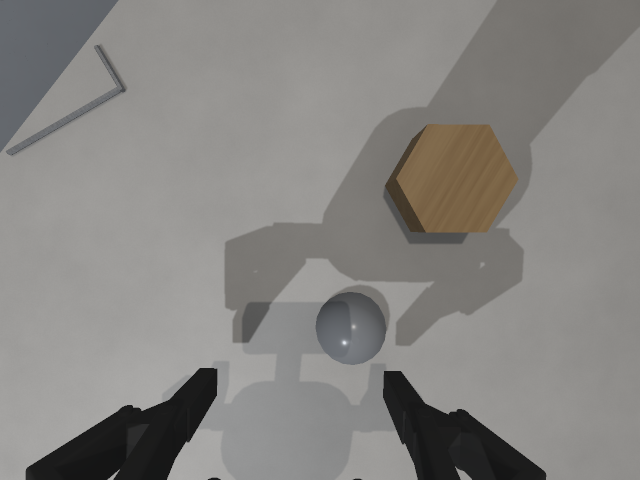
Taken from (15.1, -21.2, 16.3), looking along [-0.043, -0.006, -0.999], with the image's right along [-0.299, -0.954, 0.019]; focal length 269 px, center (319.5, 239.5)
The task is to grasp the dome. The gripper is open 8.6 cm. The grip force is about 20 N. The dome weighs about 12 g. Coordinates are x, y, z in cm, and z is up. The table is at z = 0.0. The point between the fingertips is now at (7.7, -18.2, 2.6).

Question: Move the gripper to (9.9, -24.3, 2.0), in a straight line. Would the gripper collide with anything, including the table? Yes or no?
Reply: No

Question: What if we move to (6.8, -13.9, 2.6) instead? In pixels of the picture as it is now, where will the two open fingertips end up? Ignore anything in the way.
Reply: (143, 422) and (309, 424)

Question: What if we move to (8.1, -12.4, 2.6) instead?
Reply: (108, 409) and (276, 411)
